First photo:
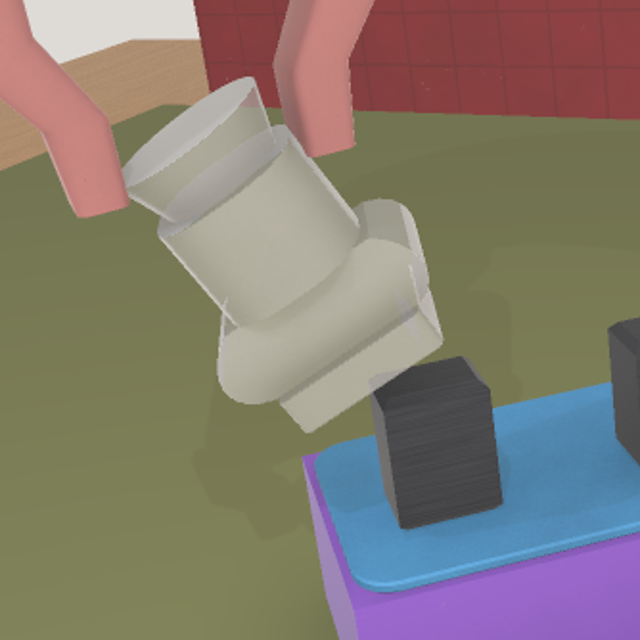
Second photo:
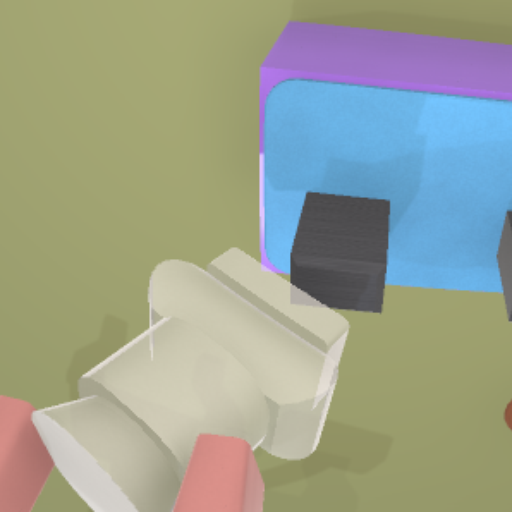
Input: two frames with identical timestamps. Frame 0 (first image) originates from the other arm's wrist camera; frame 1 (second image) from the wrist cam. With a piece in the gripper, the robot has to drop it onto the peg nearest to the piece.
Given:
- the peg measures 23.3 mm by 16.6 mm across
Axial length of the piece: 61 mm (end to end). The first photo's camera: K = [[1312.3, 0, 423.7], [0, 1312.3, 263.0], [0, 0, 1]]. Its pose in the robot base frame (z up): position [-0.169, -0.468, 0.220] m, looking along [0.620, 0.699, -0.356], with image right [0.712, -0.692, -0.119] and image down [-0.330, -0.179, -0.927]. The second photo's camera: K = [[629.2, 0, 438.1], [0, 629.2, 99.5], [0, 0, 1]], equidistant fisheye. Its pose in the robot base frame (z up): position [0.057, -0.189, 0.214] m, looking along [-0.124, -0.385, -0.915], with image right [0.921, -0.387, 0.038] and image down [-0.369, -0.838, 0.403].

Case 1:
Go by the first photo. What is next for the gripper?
Tilt the piece's tail end 28 degrees right and 3 degrees away from the camera, pivoting on its leading end. Turn it 9 degrees counterclockwise, as seen from its tail end. Shift the piece 11.3 mm right and 6.2 mm away from the camera. Then slide it straight on.
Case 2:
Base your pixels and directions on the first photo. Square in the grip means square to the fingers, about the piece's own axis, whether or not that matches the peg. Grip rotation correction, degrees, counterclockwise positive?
+18°
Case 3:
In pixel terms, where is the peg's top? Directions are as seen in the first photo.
(426, 376)
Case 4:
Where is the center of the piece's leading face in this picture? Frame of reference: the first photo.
(370, 360)
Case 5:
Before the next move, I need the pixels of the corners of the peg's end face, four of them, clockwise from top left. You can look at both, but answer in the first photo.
(376, 374), (461, 355), (477, 378), (389, 397)
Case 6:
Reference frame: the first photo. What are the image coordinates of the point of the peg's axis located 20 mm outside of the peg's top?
(415, 290)
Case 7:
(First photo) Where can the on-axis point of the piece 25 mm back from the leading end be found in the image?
(298, 272)
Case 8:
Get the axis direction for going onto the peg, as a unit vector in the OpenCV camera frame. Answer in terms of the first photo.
[0.12, 0.93, 0.36]
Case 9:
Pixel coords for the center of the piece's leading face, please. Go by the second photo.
(282, 320)
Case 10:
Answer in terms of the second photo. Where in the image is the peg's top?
(336, 290)
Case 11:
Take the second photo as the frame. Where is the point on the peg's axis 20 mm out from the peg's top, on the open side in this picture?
(328, 348)
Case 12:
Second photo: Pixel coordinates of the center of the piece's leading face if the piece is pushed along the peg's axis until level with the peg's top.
(287, 297)
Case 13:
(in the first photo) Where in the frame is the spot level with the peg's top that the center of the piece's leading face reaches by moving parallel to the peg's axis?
(375, 396)
